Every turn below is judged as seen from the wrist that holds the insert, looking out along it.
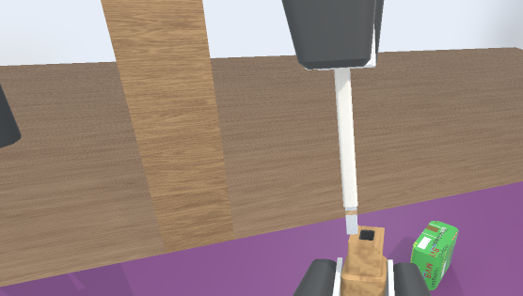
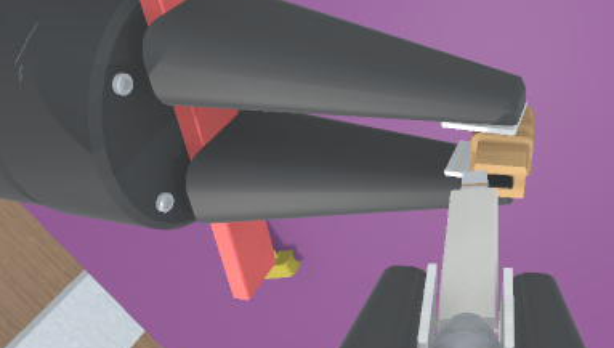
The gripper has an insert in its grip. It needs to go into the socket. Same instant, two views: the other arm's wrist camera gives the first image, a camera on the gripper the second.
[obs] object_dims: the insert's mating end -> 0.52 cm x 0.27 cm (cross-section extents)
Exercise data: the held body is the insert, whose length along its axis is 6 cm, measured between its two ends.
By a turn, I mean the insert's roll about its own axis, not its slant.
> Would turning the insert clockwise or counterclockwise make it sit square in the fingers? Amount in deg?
Clockwise, 7°

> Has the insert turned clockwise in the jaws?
No
